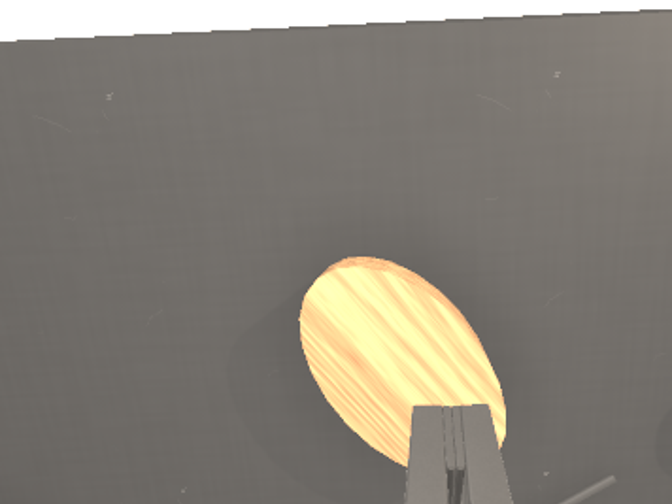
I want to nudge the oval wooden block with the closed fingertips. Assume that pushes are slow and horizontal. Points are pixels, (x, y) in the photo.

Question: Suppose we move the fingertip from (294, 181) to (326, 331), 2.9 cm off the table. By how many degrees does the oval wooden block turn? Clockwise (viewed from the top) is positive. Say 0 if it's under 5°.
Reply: -17
